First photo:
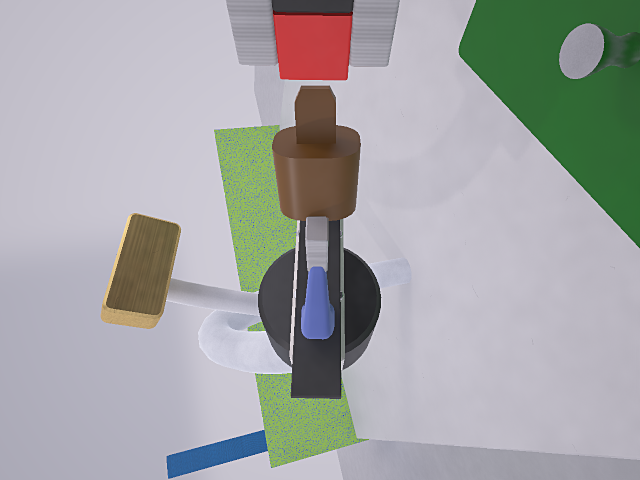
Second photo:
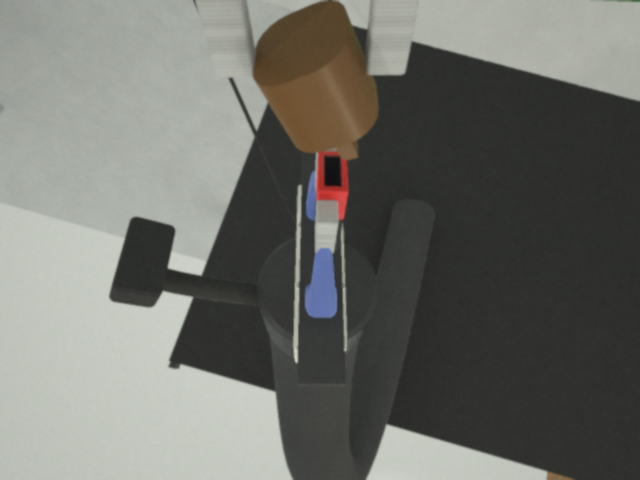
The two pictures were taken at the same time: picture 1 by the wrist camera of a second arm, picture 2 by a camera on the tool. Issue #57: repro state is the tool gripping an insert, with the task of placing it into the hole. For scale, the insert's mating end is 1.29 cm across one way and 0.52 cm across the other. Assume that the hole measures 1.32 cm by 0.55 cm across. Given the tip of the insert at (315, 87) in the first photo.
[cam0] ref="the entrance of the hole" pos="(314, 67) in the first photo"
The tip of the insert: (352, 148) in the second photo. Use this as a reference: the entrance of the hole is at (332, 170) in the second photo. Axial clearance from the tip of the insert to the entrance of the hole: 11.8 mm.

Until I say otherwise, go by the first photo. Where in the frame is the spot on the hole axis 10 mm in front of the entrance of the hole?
(314, 96)
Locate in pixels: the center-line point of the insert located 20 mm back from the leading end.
(316, 147)
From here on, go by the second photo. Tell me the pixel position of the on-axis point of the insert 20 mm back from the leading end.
(329, 104)
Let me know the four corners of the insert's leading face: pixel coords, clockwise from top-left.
(346, 140), (356, 137), (358, 157), (347, 160)
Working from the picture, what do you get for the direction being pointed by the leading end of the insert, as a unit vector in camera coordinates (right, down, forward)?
[0.39, 0.46, 0.80]
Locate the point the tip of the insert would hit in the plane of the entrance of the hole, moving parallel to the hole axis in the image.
(348, 171)
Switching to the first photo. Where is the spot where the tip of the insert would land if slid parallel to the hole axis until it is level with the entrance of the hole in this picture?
(314, 53)
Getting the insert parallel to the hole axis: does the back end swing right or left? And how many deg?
1 degree left
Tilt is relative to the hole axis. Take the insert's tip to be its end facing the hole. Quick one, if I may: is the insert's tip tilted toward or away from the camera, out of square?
Away
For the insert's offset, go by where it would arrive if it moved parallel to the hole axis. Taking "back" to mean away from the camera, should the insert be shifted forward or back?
forward
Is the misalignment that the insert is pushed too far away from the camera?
Yes
